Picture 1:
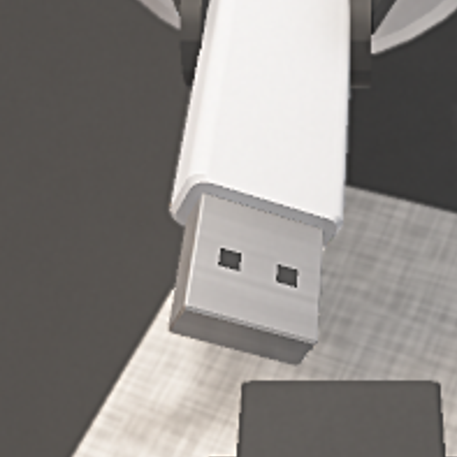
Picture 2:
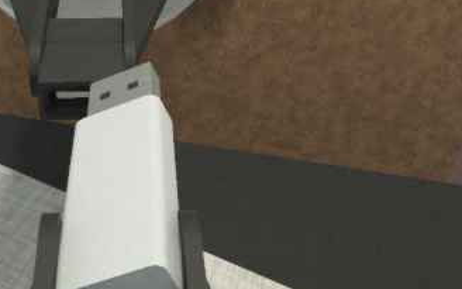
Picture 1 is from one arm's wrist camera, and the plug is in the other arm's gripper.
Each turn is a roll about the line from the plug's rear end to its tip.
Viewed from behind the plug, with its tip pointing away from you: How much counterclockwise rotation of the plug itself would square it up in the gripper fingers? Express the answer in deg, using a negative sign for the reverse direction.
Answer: -25
